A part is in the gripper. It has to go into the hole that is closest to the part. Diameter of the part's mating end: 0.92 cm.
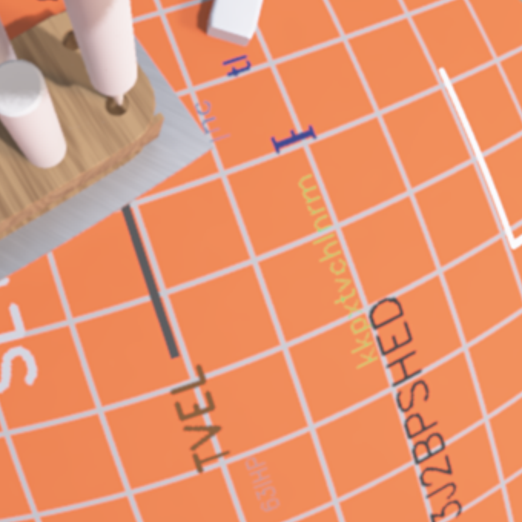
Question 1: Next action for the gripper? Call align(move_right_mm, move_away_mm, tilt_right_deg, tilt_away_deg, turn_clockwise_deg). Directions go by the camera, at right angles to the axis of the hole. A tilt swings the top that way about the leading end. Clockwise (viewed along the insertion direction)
align(-1.0, -0.7, 4, 1, 0)

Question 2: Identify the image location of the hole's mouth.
x=117, y=104

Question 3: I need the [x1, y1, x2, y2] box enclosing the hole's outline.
[104, 92, 129, 116]

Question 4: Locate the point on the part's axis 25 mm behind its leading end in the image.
x=115, y=84

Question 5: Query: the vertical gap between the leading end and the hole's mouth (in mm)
0.2

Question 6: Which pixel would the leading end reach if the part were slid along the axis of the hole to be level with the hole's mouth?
x=119, y=102

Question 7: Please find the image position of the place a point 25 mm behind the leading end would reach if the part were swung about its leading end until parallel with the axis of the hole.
x=120, y=83

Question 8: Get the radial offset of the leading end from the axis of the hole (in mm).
1.2
